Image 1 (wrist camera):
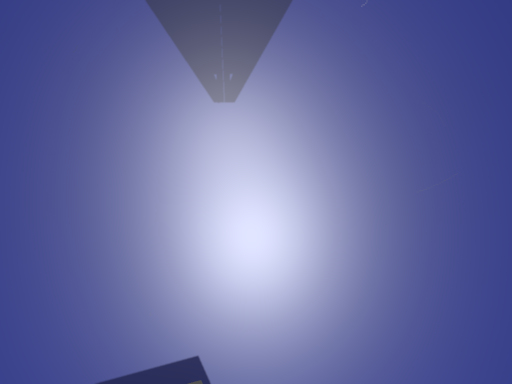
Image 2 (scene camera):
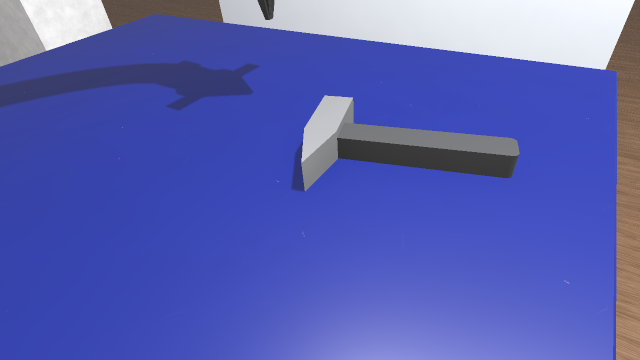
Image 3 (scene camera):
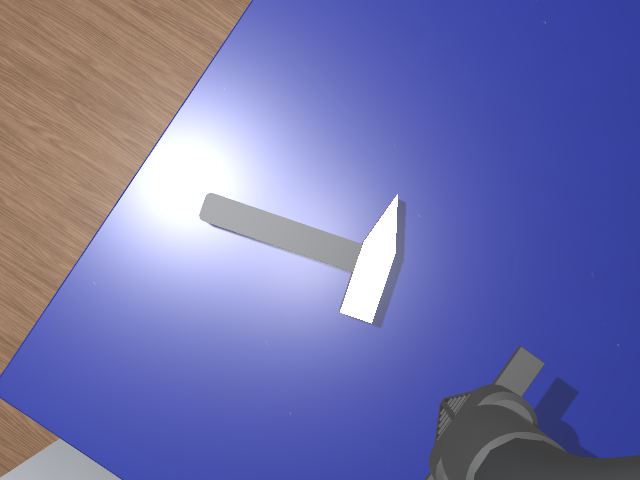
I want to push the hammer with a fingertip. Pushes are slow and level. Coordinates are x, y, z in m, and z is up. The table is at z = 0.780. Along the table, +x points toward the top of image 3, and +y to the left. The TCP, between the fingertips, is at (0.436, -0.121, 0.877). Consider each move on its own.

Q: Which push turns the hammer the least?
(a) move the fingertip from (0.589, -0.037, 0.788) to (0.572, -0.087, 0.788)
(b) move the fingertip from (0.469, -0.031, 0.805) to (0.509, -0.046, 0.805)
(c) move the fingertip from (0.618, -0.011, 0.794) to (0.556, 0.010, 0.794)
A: (b)
